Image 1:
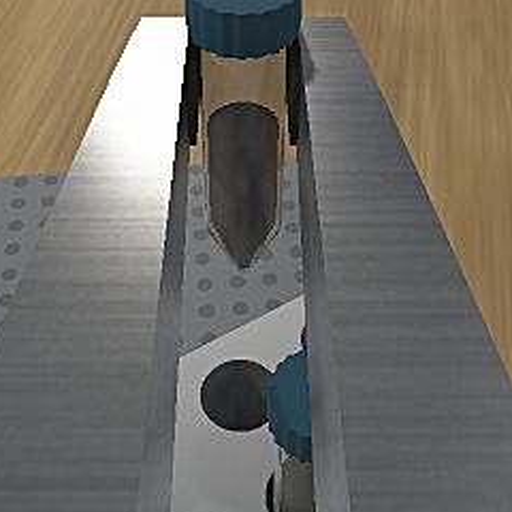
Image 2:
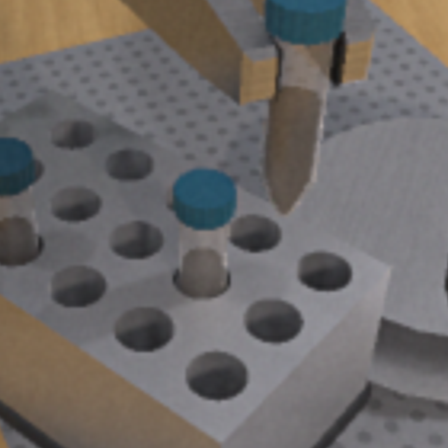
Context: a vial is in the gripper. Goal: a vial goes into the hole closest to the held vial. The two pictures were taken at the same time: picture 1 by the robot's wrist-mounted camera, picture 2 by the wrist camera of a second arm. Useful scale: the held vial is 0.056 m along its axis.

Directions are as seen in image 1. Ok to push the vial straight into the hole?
Yes. It's lined up and straight, so guide it straight in.
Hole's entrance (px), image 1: (240,394)
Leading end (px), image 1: (243,265)
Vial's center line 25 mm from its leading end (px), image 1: (243,155)
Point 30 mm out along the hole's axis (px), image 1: (239,292)
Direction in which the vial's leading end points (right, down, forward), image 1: [0.00, 0.80, 0.60]
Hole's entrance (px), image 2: (273,320)
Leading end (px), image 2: (283,213)
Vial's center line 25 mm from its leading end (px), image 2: (292,124)
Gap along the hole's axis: 36.7 mm
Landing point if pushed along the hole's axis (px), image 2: (271,321)
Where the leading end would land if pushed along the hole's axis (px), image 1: (243,393)

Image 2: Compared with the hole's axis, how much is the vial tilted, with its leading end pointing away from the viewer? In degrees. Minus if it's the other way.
0
